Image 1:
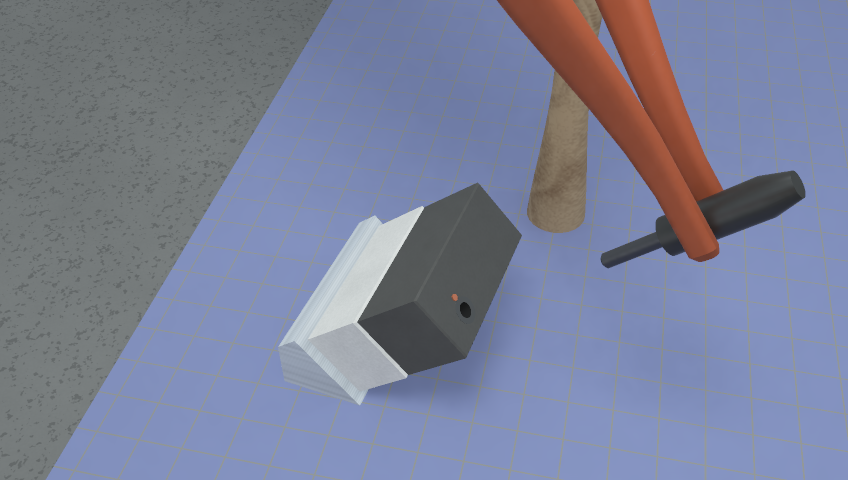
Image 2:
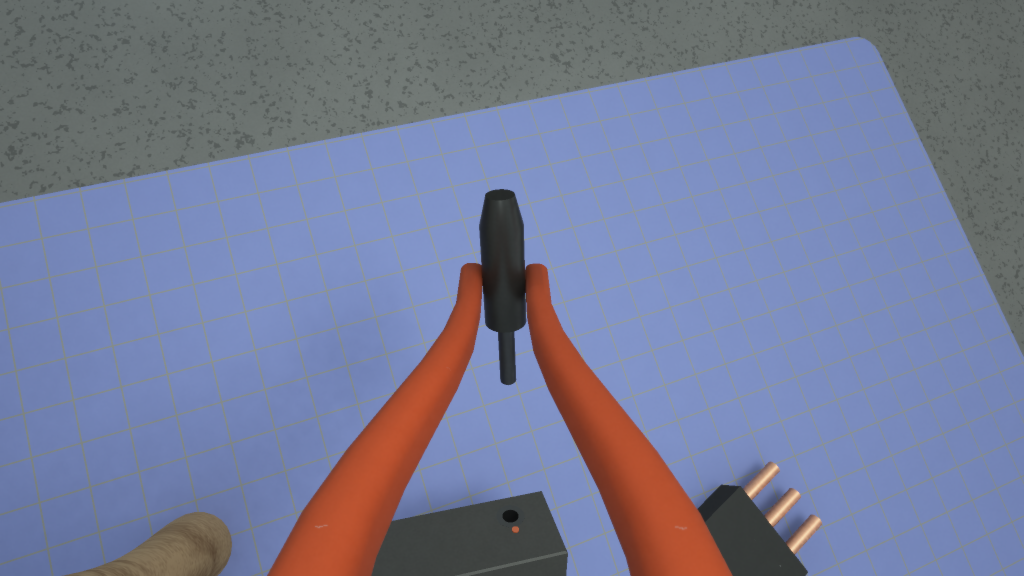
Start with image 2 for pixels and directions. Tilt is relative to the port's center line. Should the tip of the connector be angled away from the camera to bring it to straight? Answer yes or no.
no
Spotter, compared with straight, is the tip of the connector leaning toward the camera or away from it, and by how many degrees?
Away from the camera, 1.8°
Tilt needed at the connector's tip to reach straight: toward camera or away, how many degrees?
Toward, 1.8°
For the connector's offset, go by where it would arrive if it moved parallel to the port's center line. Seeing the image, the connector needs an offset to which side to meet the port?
The right
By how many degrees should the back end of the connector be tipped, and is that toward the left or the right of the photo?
2.6°, toward the right.
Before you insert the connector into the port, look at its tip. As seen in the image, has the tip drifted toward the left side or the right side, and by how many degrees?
The right side, 2.6 degrees
